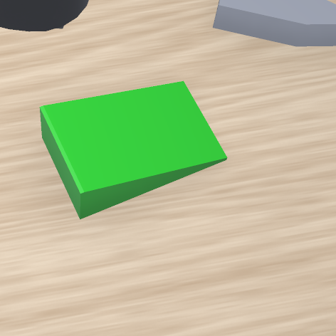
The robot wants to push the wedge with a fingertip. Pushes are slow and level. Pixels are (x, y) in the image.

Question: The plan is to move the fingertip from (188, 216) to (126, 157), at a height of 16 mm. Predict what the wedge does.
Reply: It slides along with almost no turn.
